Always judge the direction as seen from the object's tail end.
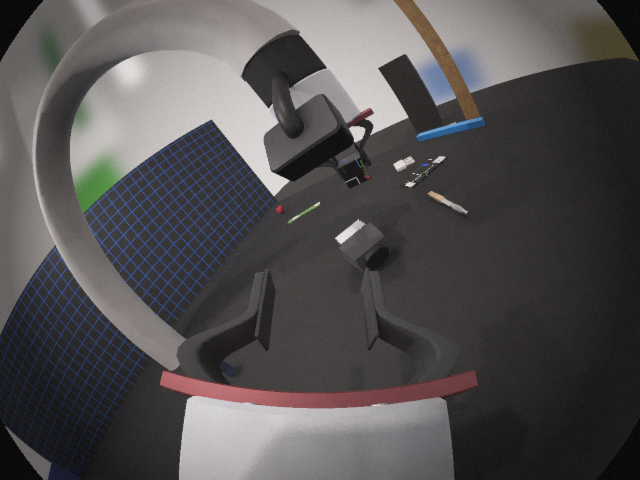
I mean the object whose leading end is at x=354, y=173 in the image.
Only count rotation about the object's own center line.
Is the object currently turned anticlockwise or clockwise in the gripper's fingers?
anticlockwise

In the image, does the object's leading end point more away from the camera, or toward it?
toward
